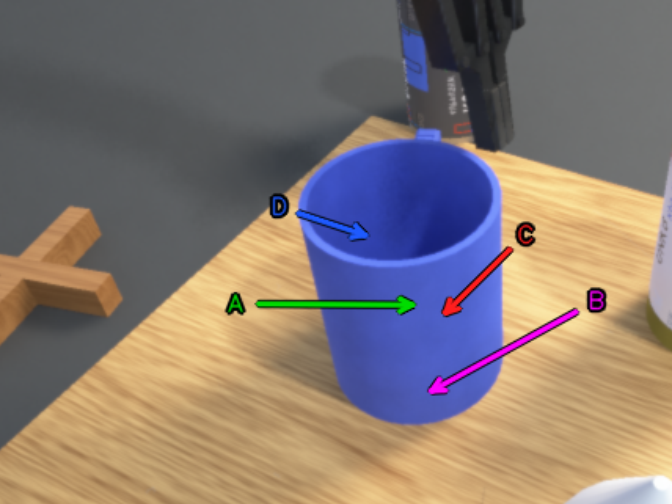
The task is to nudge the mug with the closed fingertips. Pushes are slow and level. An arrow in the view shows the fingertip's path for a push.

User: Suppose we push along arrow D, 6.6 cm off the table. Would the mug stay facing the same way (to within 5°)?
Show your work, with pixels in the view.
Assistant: The push goes from (298, 213) to (365, 235).
In the view, it goes mostly right.
The center of mass is at (414, 284). Projected to the push's height, it's at (410, 252).
The push's line passes through the center of mass.
Pushing right, through the center of mass, slides it with almost no turn.
Answer: Yes
